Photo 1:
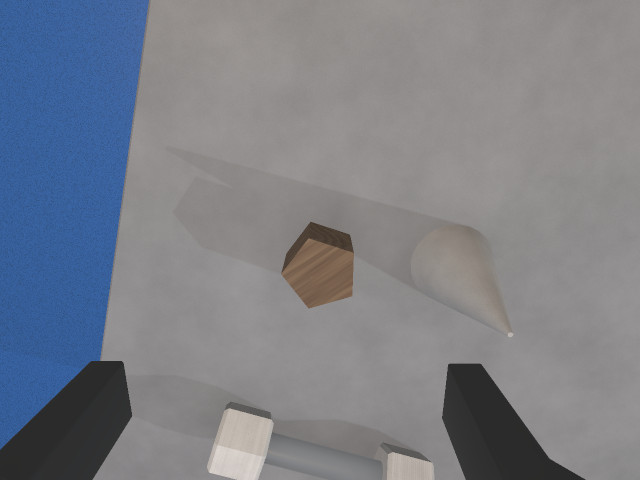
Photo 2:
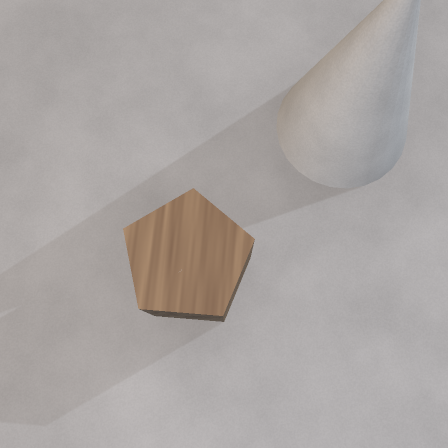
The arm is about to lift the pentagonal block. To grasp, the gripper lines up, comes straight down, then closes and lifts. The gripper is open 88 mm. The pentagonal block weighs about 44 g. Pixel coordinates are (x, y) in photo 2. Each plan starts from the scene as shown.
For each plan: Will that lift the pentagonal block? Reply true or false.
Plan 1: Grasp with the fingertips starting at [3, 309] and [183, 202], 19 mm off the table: false
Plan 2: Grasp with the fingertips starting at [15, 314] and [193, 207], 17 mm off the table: false
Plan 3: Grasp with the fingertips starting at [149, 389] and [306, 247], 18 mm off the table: false
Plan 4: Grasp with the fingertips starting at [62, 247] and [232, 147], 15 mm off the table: false
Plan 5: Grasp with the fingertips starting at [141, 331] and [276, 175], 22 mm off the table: true
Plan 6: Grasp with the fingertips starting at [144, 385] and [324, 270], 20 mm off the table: false
